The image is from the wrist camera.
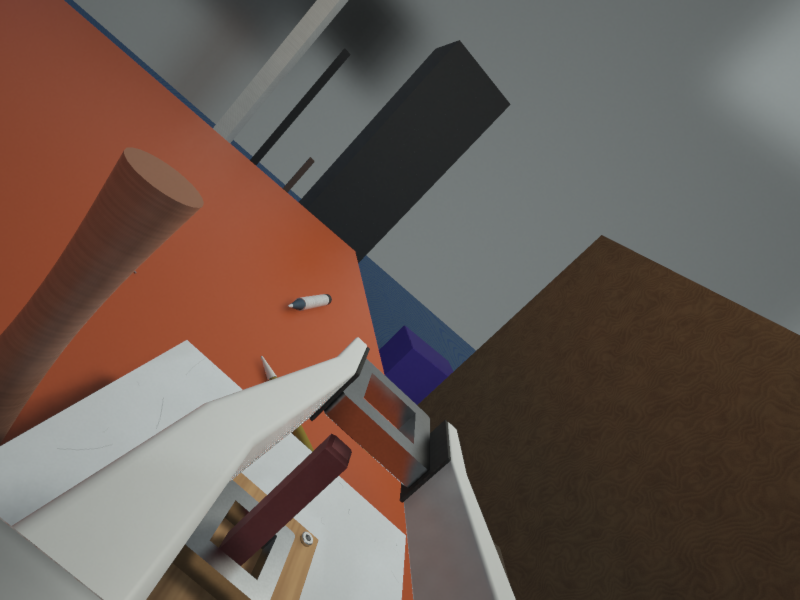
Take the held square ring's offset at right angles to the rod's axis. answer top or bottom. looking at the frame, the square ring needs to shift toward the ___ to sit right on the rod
top
